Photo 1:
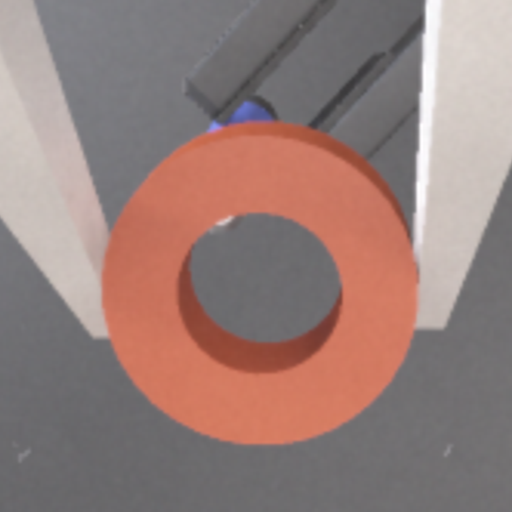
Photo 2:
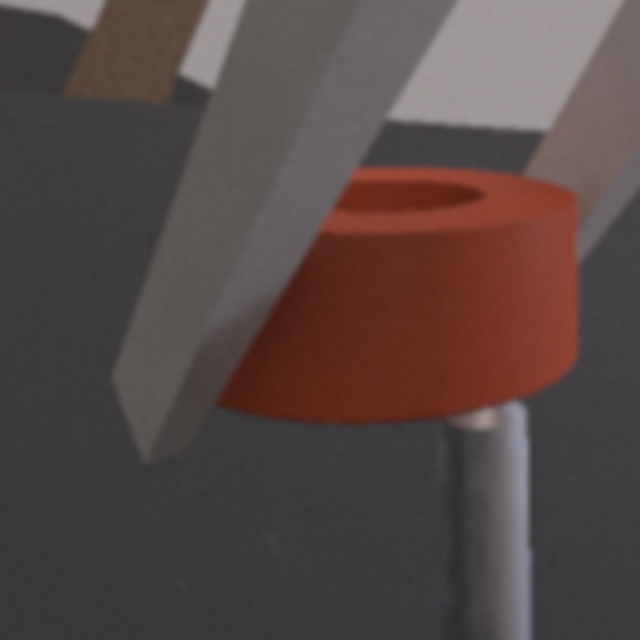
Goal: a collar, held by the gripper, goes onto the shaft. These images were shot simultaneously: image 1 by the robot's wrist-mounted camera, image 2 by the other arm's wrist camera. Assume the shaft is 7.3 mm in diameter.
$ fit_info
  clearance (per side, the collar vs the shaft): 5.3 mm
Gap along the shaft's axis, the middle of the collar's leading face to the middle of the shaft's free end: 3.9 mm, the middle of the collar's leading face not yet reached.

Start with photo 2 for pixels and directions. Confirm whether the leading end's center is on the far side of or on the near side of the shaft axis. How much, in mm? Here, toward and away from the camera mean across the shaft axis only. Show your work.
Photo 2: leading end at (379, 350), shaft at (483, 397)
Photo 1: leading end at (266, 268), shaft at (215, 205)
Let g be the gap along the axis, d the offset away from photo 2's camera, and s the offset to the right in photo 2
s ≈ -9.0 mm
In photo 2 it looks 3.9 mm out along the axis: 0.95 g + 0.3 d + 0.01 s = 3.9
In photo 1 it looks 4.6 mm out along the axis: 0.22 g + 0.92 d - 0.32 s = 4.6
Solving: g = 3.9 mm, d = 0.9 mm
=> Far side, 0.9 mm
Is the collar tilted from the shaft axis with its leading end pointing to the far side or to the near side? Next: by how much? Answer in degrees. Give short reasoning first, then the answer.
If it were straight, the collar would be seen about 75° from end-on
It's seen about 74° from end-on
Its tail end leans 75 - 74 = 1° to the near side, so its leading end points to the far side
=> Far side, 1°
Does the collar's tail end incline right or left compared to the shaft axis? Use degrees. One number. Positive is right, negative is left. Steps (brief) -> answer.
Leading end at (379, 350)
10 mm back along its center line: (384, 229)
If it were straight, that would be at (380, 229)
The difference has a component of 3.3 px right
At about 11.34 px/mm, that's 3.3 / 11.34 = 0.3 mm
Its tail end leans asin(0.3 / 10) = 2° that way, so its leading end points left
=> +2
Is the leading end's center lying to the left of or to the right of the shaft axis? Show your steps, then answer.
Leading end at (379, 350), shaft at (483, 397)
Gap along the axis ≈ 3.9 mm
Pushed straight on, it lands at (379, 399)
Its miss has a component of 105.0 px left
Scale that way ≈ 11.64 px/mm
Offset = 105.0 / 11.64 = 9.0 mm
=> Left
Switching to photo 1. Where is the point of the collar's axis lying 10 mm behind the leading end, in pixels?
(261, 288)
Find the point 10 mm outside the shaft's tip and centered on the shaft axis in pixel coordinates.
(208, 223)
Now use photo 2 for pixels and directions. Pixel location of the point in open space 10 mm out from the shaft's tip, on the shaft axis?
(482, 274)
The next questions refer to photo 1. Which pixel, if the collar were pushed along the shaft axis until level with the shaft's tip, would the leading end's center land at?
(268, 260)
